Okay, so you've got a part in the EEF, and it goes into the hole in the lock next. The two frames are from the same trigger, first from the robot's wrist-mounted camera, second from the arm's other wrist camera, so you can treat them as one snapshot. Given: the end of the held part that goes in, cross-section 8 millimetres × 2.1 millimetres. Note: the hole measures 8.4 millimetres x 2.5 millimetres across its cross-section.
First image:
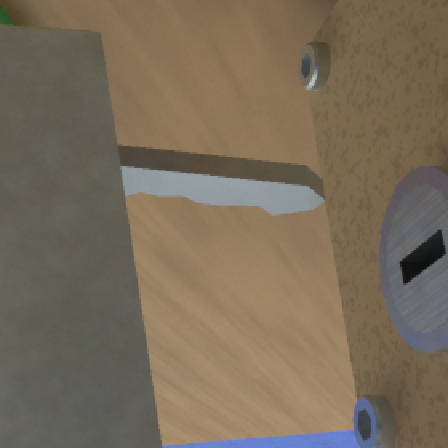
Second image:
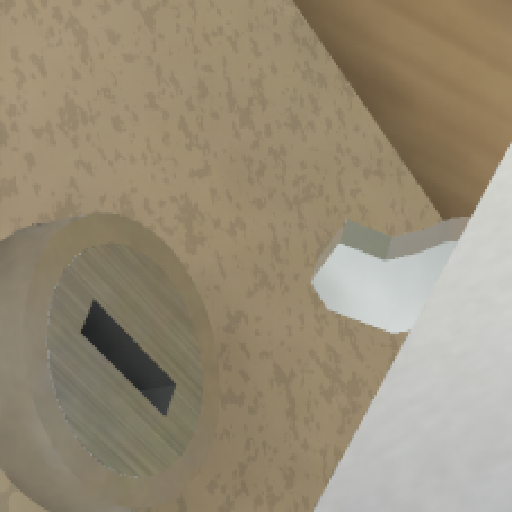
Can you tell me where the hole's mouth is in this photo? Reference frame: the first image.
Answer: (422, 258)

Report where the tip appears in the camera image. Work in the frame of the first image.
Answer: (318, 194)

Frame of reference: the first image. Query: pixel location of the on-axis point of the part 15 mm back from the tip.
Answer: (166, 178)

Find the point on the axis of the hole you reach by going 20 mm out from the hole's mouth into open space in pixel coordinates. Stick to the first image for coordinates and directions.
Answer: (217, 248)

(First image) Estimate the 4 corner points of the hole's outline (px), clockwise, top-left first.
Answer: (399, 261), (441, 228), (446, 253), (404, 285)

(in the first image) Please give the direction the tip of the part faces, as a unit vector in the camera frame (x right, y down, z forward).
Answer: [0.99, 0.11, 0.13]

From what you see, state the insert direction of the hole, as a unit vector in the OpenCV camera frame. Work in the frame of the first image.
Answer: [1.00, 0.06, 0.08]

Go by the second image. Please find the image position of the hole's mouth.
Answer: (129, 359)

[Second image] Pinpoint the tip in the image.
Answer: (323, 283)

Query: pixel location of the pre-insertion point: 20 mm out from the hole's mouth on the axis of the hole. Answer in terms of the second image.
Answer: (442, 302)

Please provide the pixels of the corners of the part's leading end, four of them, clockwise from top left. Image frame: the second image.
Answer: (318, 257), (335, 285), (327, 309), (310, 282)

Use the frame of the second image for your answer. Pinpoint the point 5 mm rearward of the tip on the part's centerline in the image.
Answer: (401, 271)

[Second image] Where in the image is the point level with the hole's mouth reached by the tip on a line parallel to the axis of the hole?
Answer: (172, 311)

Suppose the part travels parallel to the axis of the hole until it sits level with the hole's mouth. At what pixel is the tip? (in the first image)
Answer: (421, 200)

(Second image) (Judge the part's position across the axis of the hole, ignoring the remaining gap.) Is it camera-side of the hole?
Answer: No.

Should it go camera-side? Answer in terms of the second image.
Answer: Yes.

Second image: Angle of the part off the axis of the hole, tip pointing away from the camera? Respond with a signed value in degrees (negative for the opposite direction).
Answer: -3.5

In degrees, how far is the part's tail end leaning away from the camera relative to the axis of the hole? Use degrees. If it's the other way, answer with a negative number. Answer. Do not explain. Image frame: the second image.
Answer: 3.5

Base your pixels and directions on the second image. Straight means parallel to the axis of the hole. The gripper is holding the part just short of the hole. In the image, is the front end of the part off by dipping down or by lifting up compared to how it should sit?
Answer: up

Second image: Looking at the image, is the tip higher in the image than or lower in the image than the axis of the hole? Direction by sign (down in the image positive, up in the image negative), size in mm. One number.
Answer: -2.4

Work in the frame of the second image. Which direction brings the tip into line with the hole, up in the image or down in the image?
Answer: down

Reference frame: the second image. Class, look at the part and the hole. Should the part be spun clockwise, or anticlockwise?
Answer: anticlockwise

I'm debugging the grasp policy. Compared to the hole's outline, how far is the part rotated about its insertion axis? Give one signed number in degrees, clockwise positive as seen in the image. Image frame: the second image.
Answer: 4.0°

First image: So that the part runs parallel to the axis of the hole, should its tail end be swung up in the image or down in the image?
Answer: down
